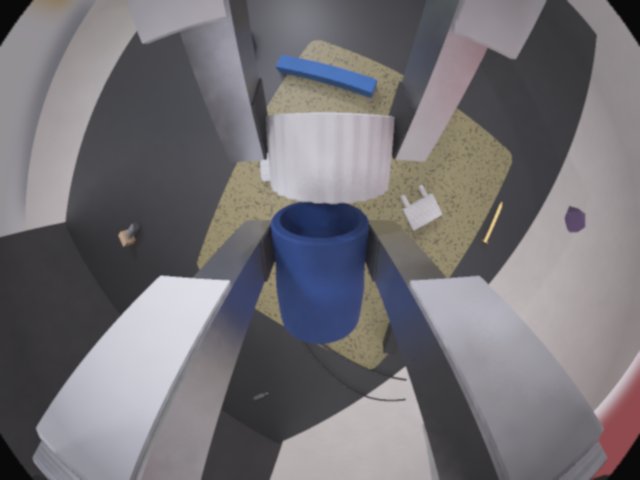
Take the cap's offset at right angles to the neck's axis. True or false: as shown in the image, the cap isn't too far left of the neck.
True
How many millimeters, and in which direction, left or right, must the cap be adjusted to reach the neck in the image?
4 mm, left
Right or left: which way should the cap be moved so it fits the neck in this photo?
left
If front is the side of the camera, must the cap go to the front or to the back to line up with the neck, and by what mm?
To the front, 6 mm.
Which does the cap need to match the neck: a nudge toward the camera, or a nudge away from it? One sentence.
It needs a nudge toward the camera.
